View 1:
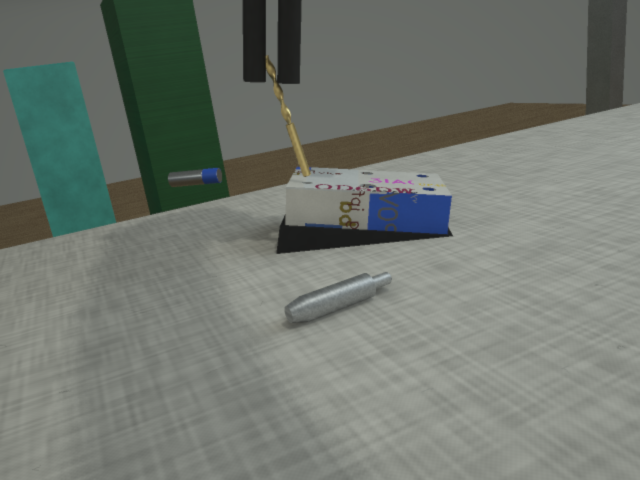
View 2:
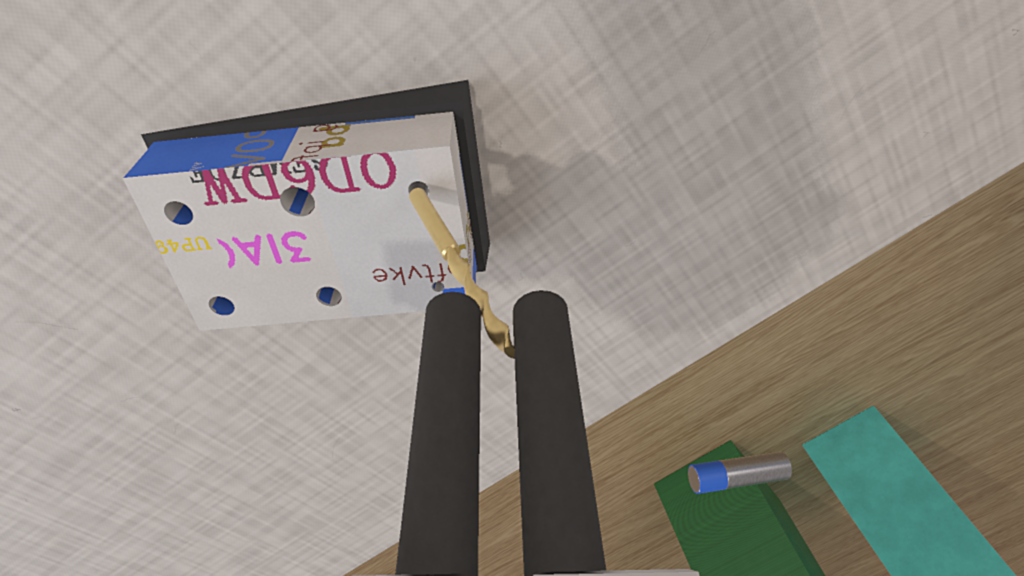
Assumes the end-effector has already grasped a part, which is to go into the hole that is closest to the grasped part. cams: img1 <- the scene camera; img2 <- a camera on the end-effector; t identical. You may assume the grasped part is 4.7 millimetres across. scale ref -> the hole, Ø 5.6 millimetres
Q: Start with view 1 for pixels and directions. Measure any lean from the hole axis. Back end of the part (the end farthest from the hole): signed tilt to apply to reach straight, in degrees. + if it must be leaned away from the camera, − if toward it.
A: -3°
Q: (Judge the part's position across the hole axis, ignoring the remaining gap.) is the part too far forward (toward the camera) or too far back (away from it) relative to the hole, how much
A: too far forward, 0.9 mm
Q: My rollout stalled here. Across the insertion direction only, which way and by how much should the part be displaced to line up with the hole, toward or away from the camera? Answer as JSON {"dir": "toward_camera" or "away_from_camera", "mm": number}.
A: {"dir": "away_from_camera", "mm": 0.9}
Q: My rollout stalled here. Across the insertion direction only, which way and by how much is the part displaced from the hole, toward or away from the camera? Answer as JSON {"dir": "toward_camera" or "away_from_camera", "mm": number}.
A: {"dir": "toward_camera", "mm": 0.9}
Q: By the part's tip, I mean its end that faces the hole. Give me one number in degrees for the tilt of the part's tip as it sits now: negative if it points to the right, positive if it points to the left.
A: -21°
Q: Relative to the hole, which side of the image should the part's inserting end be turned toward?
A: Left
